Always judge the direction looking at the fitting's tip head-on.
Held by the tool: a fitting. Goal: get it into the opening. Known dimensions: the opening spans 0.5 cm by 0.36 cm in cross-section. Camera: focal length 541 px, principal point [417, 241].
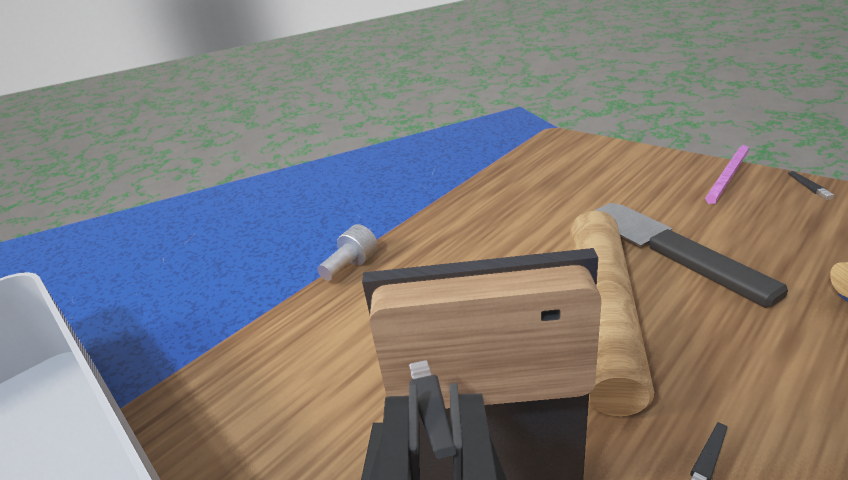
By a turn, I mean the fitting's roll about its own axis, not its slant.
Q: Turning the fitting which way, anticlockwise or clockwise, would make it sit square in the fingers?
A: anticlockwise
